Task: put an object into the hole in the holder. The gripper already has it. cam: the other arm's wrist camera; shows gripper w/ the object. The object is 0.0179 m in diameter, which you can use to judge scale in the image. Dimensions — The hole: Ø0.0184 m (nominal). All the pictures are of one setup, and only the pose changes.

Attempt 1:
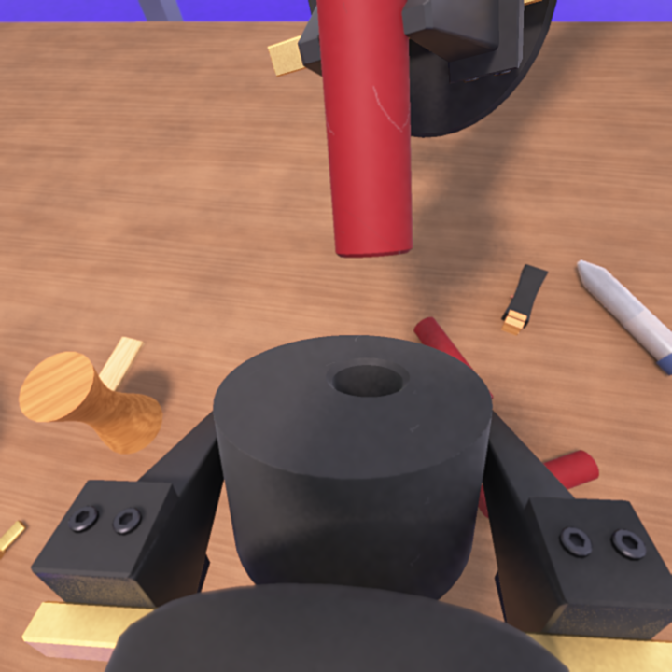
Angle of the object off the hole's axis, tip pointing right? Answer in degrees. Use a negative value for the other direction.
3
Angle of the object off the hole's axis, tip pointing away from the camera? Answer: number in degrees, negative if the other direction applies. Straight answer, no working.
-6
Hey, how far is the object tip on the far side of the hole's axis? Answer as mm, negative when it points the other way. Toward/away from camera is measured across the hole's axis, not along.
2.5
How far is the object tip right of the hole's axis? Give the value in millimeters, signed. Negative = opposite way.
1.2

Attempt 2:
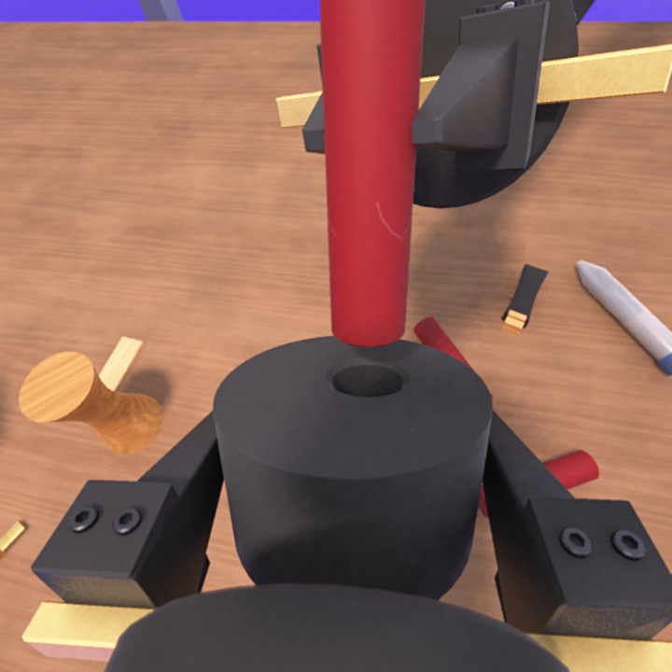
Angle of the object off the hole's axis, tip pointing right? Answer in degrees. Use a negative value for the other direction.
0
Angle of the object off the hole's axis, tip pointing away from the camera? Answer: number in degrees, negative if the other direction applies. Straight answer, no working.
5
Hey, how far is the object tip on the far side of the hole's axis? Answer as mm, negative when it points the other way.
-0.1
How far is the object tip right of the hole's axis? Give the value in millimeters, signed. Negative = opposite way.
0.0

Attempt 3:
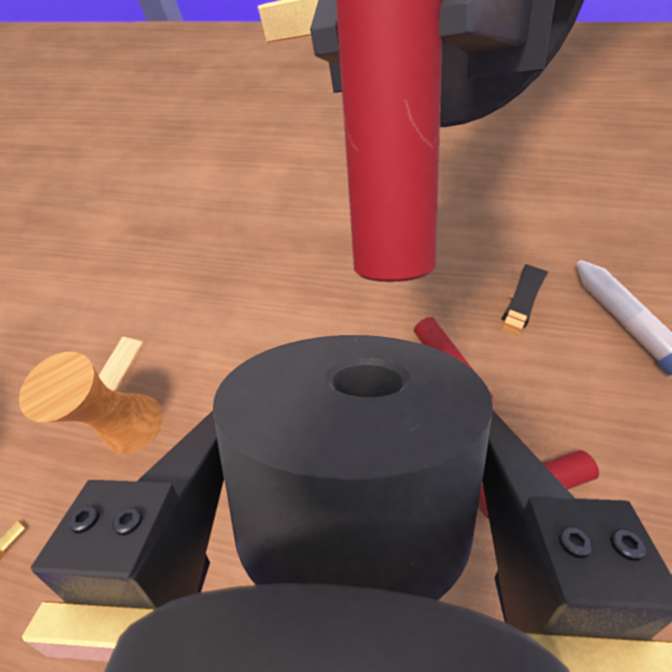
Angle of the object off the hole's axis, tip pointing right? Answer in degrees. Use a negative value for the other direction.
3
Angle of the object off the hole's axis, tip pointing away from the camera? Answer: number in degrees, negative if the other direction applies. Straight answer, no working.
4
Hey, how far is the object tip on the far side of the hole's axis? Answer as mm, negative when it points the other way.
-2.5
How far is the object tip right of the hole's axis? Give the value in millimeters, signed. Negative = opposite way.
5.8

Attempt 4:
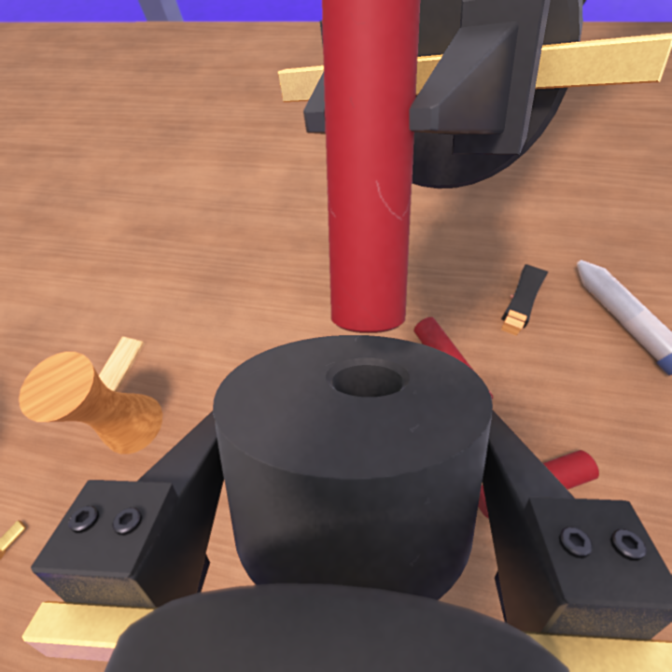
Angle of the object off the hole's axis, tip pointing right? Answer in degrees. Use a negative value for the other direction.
0
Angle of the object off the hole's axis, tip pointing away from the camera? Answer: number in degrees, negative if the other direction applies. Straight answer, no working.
0
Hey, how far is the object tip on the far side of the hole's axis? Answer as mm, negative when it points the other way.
0.0
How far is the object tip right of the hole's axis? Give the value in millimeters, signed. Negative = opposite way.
0.0

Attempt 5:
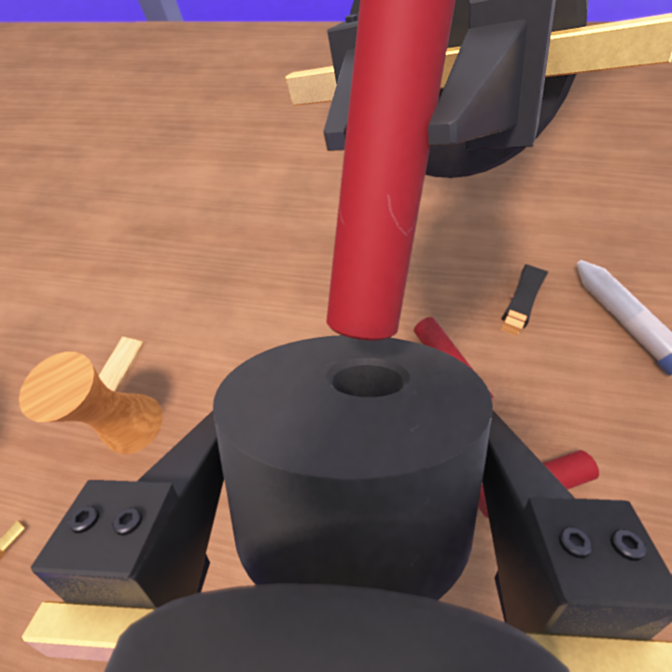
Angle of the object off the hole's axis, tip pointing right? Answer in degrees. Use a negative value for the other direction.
-7
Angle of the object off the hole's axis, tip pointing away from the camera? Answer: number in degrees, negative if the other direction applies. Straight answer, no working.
-2
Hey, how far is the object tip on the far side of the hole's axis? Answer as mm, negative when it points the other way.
1.9
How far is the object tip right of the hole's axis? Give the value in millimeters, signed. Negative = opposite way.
-1.6

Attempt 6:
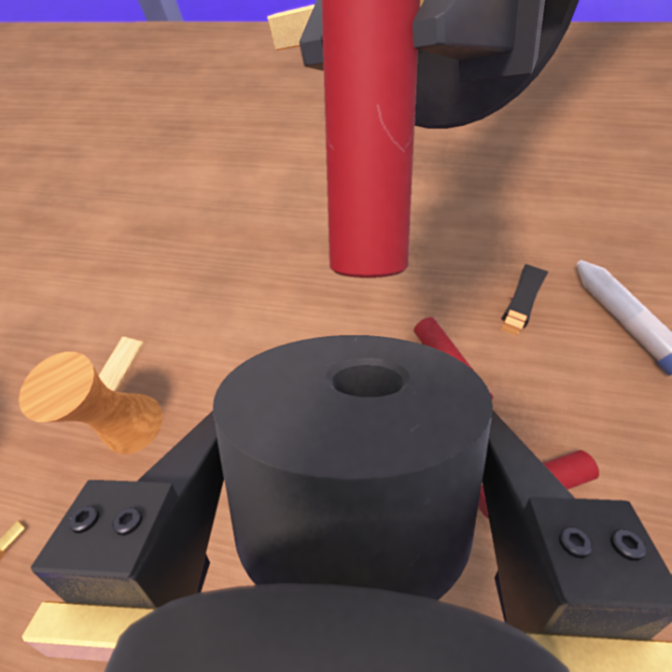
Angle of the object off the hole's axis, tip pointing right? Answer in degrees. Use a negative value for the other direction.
0
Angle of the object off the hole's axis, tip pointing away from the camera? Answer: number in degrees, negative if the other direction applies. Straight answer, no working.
0
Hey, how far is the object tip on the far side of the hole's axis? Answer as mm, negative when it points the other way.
0.0
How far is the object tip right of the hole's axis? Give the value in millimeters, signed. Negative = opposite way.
0.0

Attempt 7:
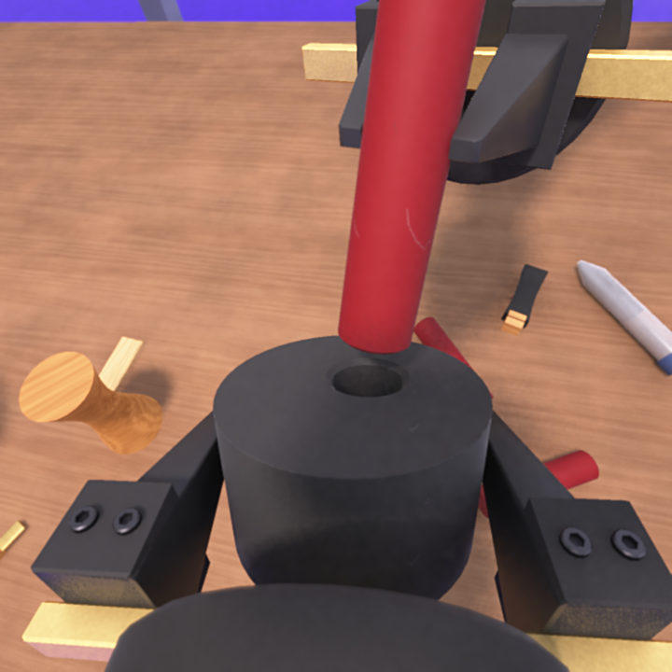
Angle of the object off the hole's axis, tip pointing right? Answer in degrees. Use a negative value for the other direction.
-8
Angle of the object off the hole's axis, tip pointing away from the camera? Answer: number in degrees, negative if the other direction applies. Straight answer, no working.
3
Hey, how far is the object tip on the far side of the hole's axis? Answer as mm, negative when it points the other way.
-1.0
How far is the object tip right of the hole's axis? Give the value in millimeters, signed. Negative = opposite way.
1.4

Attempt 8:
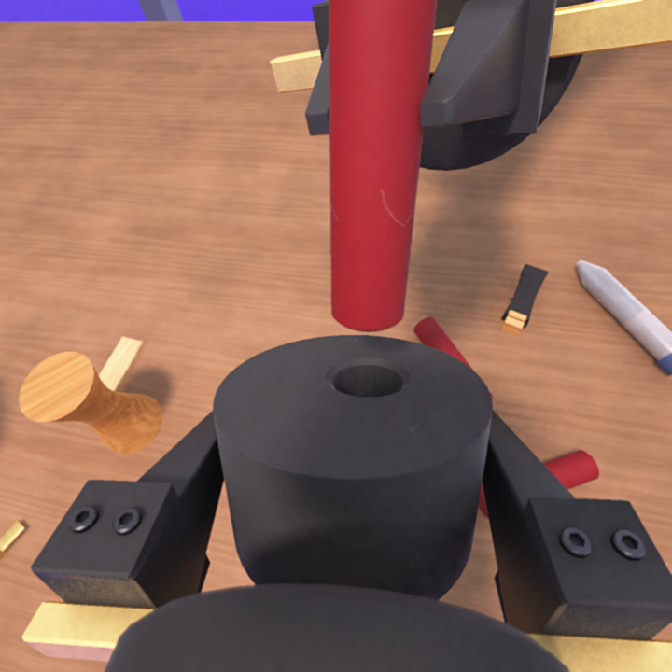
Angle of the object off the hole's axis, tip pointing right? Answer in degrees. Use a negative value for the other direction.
-2
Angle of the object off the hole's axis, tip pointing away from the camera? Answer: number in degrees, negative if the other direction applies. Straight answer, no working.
11
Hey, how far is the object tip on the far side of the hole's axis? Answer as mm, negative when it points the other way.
2.8
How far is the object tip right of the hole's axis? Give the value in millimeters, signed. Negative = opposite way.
-0.2
